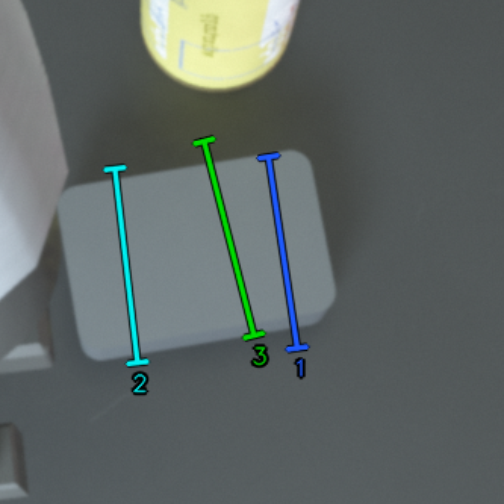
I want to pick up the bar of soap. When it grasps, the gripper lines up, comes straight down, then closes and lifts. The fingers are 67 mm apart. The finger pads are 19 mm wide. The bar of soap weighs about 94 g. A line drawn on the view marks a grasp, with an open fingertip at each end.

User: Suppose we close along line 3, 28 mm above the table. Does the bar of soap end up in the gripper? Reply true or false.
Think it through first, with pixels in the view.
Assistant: Open fingertips: (204, 141) and (254, 335)
Way in: clear.
Between the pads: nothing. They close 3 mm short of it.
Answer: false
